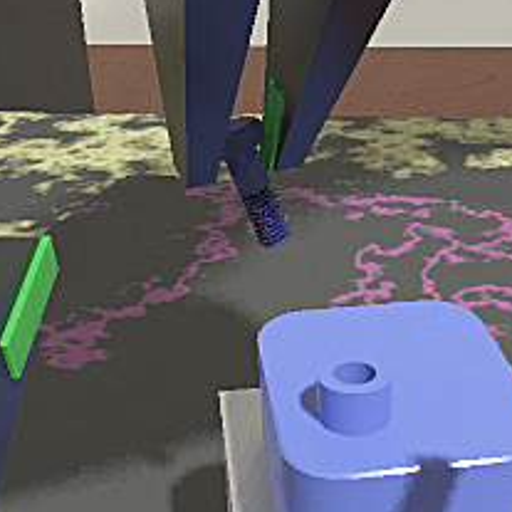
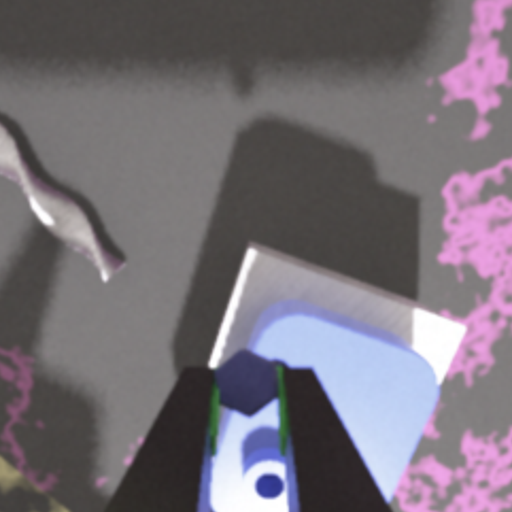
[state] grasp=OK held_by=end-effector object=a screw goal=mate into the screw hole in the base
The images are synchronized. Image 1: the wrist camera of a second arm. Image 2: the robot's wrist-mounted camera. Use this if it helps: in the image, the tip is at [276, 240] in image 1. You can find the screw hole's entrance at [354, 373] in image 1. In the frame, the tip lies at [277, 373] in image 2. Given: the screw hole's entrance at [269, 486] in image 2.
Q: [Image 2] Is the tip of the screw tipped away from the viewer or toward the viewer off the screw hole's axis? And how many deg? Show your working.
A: Tip at [277, 373]
20 mm back along its center line: [246, 383]
If it were straight, that would be at [283, 406]
The difference has a component of 24.6 px toward the viewer
At about 6.12 px/mm, that's 24.6 / 6.12 = 4.0 mm
Its rear end leans asin(4.0 / 20) = 12° that way, so its tip points away from the viewer
So: 12 degrees away

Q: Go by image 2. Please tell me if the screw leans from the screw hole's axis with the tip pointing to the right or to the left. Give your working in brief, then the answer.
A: Tip at [277, 373]
20 mm back along its center line: [246, 383]
If it were straight, that would be at [283, 406]
The difference has a component of 33.5 px to the left
At about 6.39 px/mm, that's 33.5 / 6.39 = 5.2 mm
Its rear end leans asin(5.2 / 20) = 15° that way, so its tip points to the right
So: right

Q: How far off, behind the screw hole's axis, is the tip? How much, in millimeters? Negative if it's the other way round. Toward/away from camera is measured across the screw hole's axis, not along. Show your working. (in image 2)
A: Image 2: tip at [277, 373], screw hole at [269, 486]
Image 1: tip at [276, 240], screw hole at [354, 373]
Let g be the gap along the axis, d the offset away from image 2's camera, and s the offset to the right in image 2
s ≈ 4.1 mm
In image 2 it looks -20.9 mm out along the axis: 0.43 g + 0.9 d - 0.03 s = -20.9
In image 1 it looks 23.3 mm out along the axis: 0.85 g - 0.42 d + 0.31 s = 23.3
Solving: g = 11.7 mm, d = -28.7 mm
So: -28.7
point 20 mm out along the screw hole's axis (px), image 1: [355, 257]
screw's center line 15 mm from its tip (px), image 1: [244, 163]
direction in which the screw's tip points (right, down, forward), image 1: [0.33, 0.84, 0.43]
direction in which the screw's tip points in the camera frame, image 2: [0.28, -0.14, 0.95]
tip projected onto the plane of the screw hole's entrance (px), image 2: [274, 359]
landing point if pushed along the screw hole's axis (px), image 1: [278, 299]

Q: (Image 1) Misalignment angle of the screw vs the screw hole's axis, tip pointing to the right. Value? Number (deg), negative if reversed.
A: 19
